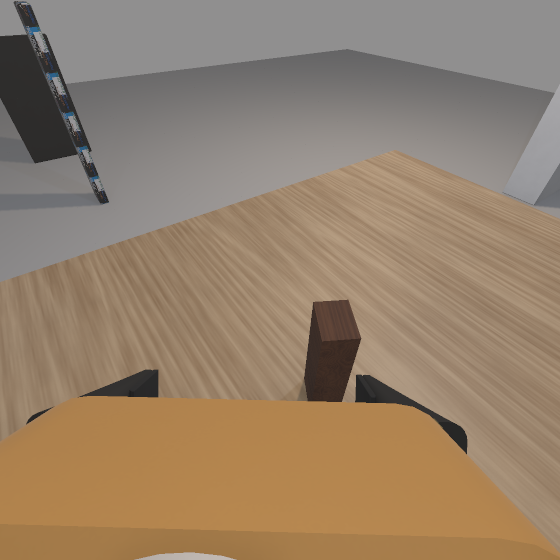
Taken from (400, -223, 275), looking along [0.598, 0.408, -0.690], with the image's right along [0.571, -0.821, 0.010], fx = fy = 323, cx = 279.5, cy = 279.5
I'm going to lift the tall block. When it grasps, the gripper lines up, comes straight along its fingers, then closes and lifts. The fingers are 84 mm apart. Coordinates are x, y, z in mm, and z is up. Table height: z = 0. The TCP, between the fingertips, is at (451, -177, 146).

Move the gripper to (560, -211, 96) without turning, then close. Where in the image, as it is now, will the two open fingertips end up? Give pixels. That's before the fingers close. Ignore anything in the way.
(334, 329) and (456, 331)

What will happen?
A finger hits the tall block on the way in.

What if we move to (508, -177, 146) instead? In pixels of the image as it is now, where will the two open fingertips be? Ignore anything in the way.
(243, 305) and (401, 309)

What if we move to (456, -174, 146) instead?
(163, 374) and (354, 379)

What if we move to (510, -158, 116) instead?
(226, 322) and (360, 325)

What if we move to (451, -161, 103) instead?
(158, 410) and (314, 414)

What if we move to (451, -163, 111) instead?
(156, 404) and (318, 409)

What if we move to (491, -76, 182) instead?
(78, 202) and (230, 205)

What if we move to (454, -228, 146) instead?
(257, 455) and (486, 461)

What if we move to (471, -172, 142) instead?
(187, 353) and (363, 358)
